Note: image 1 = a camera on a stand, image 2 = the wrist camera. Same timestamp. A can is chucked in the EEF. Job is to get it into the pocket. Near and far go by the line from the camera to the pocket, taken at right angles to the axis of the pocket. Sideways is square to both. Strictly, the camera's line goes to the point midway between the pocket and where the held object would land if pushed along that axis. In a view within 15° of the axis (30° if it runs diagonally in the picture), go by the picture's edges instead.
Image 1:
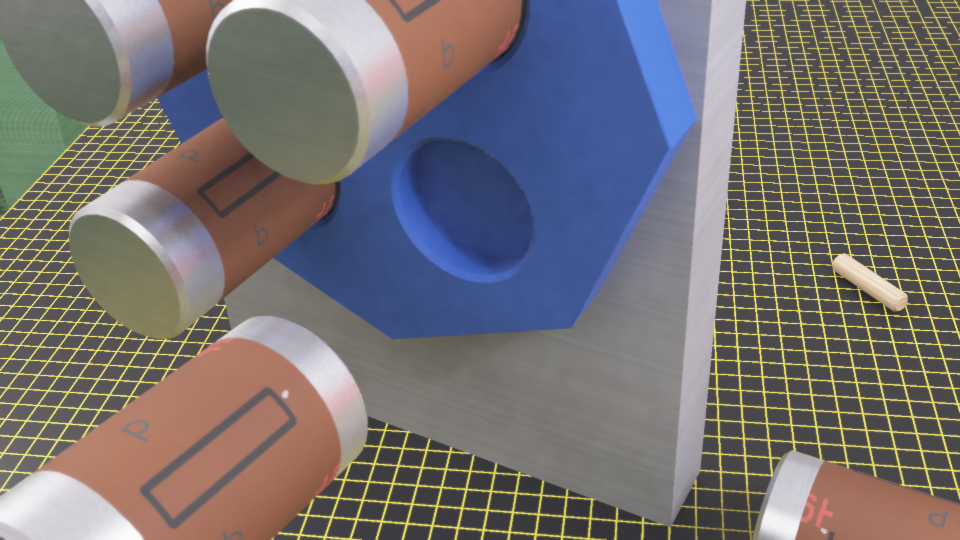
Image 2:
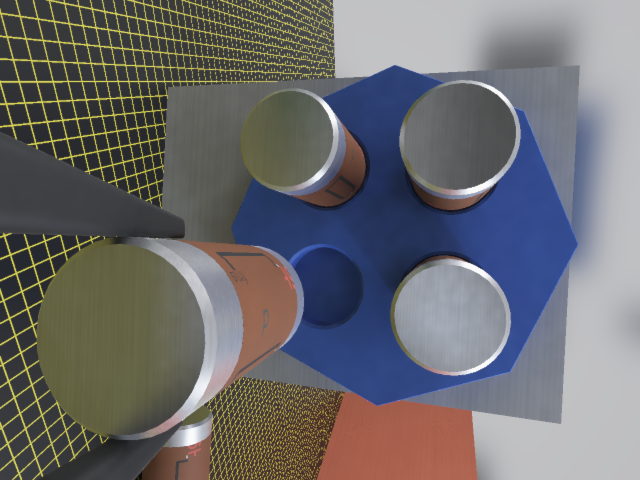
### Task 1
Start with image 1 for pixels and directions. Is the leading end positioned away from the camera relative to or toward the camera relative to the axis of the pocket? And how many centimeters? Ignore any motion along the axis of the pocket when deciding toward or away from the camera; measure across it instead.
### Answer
away, 0.8 cm

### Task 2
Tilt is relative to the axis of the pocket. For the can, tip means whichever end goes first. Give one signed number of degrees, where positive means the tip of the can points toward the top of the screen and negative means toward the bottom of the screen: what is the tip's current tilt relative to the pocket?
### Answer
-4

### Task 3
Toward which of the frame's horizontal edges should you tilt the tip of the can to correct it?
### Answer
Toward the top edge
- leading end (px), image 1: (300, 389)
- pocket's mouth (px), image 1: (461, 212)
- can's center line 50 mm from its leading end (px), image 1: (171, 497)
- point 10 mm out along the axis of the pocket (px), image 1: (445, 227)
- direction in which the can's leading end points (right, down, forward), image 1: [0.51, -0.45, 0.73]
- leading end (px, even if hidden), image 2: (252, 300)
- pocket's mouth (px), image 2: (321, 286)
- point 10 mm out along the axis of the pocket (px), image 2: (317, 288)
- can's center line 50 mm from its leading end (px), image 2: (200, 314)
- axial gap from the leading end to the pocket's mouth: 8.9 cm
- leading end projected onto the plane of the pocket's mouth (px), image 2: (308, 283)
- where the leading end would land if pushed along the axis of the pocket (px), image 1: (459, 232)

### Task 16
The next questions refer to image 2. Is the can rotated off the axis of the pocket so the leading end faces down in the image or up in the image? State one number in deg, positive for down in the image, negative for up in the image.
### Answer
0

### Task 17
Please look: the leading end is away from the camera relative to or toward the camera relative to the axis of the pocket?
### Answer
away

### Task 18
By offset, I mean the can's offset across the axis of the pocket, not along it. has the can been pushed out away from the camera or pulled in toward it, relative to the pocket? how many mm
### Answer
pushed out away from the camera, 7 mm
